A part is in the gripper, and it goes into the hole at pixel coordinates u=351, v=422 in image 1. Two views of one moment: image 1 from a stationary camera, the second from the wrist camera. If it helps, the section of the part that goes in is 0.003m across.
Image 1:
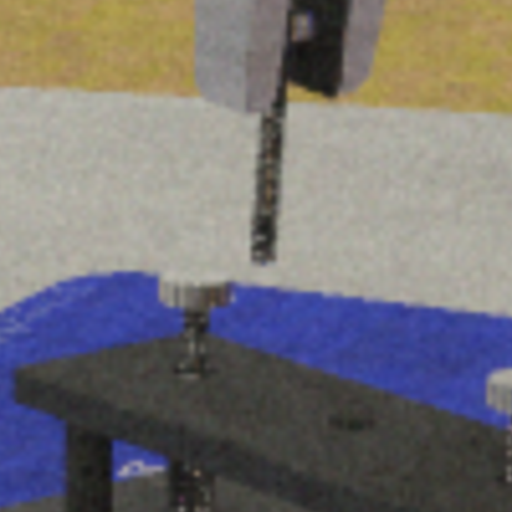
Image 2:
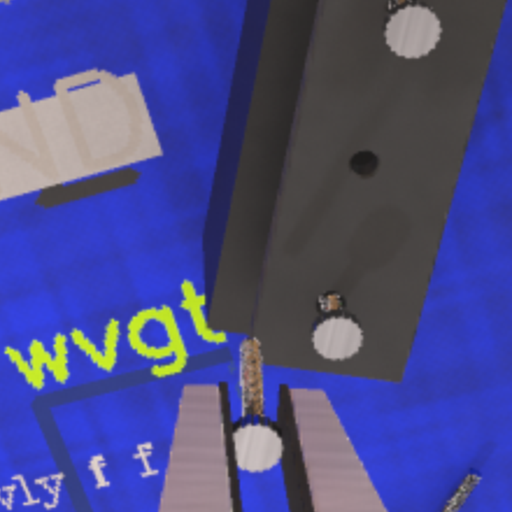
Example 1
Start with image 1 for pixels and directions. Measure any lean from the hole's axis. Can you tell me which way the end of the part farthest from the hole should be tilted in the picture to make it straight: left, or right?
Left

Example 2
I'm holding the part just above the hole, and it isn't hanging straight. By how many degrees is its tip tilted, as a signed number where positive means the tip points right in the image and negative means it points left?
-2.9°

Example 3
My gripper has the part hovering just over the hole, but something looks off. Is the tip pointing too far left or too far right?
Too far left.

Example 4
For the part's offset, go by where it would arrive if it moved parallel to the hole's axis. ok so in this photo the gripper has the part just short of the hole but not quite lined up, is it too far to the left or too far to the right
too far to the left

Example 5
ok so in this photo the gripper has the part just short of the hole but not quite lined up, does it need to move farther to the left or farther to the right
farther to the right

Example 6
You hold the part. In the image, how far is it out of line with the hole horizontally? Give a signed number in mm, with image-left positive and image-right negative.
+9.2 mm

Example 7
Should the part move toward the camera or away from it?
toward
